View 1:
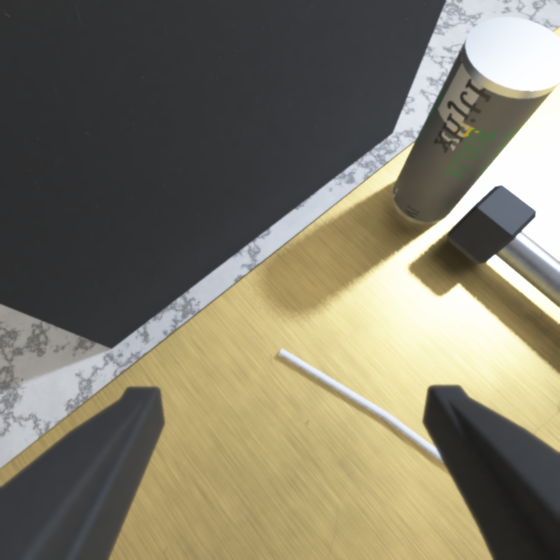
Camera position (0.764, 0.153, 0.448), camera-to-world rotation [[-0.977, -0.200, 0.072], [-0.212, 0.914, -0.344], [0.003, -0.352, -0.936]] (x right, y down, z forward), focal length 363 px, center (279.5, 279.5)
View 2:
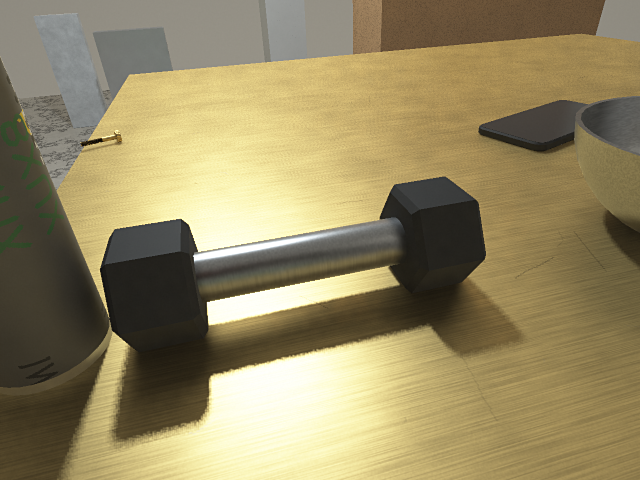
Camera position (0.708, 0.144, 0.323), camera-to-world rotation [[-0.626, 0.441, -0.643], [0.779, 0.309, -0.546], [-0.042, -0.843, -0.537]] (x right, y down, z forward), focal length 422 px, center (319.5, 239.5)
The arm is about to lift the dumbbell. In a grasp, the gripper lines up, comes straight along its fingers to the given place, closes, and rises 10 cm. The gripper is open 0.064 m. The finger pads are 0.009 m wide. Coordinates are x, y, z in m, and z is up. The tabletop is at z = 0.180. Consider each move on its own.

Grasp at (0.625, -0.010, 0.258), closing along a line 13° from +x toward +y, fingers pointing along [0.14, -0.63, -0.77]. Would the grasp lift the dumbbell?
No

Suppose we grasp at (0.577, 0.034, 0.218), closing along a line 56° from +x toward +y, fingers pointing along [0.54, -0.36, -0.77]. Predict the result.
It slips out of the fingers as they lift.
